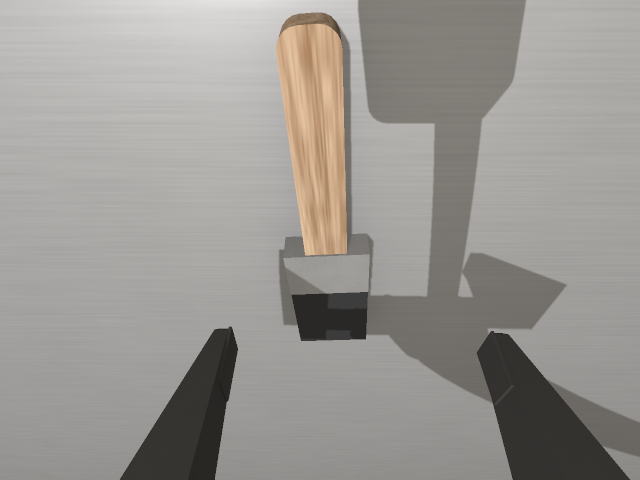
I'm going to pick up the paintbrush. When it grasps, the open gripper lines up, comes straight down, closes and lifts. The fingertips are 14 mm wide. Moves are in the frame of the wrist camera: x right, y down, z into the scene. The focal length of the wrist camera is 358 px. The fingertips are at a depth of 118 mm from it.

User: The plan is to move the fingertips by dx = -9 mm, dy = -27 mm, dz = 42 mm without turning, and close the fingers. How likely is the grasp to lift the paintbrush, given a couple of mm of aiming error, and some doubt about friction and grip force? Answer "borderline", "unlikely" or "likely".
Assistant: likely

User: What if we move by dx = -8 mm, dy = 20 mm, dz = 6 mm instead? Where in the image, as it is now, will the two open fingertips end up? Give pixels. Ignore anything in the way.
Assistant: (216, 390) and (452, 393)

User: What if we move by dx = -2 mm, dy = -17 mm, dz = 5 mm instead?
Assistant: (231, 284) and (469, 288)

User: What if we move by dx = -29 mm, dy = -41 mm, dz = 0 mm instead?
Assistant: (145, 212) and (394, 217)

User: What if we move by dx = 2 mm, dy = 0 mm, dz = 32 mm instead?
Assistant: (258, 316) and (453, 320)
